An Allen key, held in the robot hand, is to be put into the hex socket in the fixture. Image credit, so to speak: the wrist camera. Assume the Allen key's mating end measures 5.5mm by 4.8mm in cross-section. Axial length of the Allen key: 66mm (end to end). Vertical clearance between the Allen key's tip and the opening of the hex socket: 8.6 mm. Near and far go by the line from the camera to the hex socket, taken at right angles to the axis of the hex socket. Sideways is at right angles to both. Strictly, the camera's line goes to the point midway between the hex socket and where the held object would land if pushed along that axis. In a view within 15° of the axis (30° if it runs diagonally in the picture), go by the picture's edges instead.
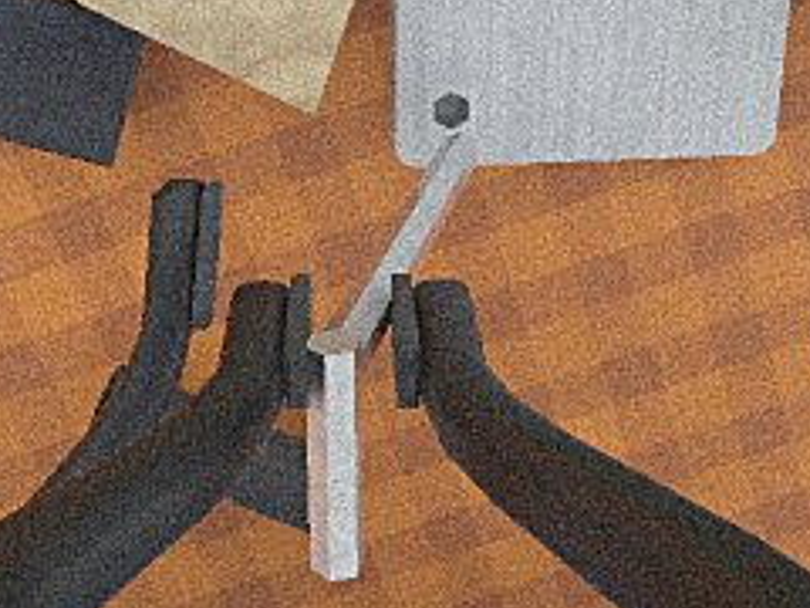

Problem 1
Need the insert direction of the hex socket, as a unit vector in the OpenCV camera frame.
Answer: [-0.08, -0.35, 0.93]
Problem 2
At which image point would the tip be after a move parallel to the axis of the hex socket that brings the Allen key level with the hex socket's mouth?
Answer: [452, 130]
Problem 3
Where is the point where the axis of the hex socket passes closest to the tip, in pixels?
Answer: [460, 128]
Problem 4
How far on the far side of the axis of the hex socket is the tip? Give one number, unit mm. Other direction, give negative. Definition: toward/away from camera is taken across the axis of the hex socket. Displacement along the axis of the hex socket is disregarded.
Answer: 3
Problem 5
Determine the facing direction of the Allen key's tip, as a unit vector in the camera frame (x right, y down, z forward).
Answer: [0.27, -0.36, 0.89]
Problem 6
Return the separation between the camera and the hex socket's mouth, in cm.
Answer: 18.4 cm
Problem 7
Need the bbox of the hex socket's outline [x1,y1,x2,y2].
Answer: [433, 92, 468, 129]
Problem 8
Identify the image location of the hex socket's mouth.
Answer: [451, 110]
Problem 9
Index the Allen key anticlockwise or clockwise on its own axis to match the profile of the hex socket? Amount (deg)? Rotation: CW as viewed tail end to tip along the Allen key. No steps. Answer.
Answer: 0.0 degrees
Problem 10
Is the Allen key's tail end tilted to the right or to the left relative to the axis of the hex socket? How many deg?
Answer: left, 18.2 degrees
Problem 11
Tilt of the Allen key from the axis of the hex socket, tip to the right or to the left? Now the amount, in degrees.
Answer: right, 18.2 degrees
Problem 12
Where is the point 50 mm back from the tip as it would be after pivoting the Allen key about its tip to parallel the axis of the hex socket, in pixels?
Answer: [540, 303]
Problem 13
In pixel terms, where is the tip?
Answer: [461, 149]
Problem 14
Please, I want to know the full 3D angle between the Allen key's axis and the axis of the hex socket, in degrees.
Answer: 20.0 degrees
